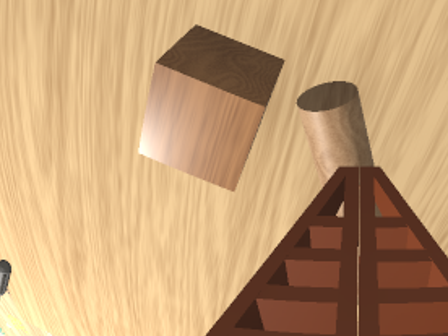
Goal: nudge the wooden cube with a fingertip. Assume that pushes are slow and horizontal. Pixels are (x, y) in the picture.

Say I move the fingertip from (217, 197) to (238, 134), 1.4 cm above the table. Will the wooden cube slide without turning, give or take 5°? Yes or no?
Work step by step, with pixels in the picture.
In the picture, it goes mostly up.
The center of mass is at (212, 104). Projected to the push's height, it's at (217, 96).
The push's line passes right of the center of mass.
Pushing up, right of the center of mass, turns it counterclockwise.
Answer: No
